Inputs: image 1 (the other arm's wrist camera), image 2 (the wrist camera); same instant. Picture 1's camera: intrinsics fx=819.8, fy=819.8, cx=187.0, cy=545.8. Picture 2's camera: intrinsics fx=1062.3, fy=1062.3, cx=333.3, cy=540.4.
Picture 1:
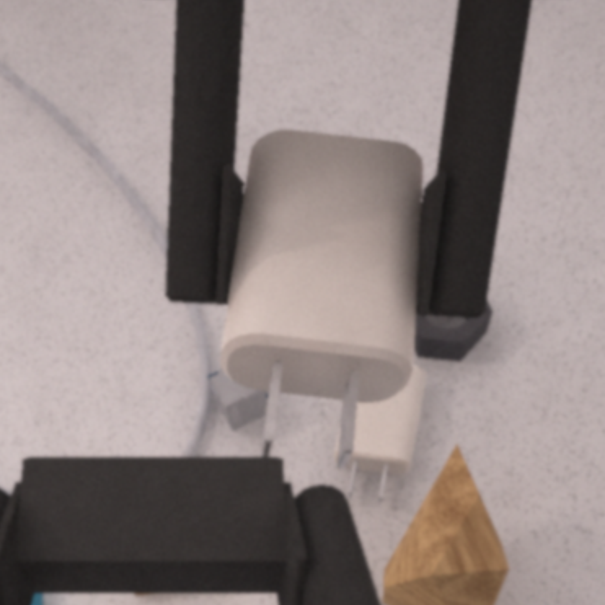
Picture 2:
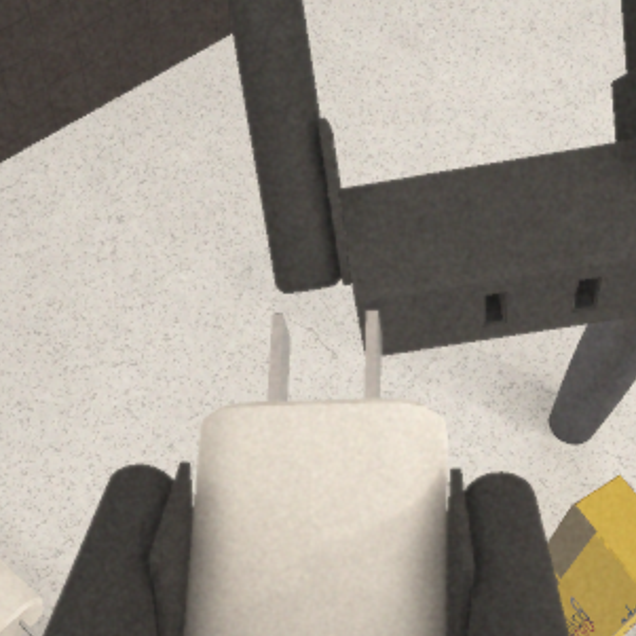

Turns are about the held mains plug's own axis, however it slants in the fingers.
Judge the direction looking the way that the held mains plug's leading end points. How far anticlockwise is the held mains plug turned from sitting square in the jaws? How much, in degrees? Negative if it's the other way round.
6
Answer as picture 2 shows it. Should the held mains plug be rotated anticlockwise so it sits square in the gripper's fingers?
No
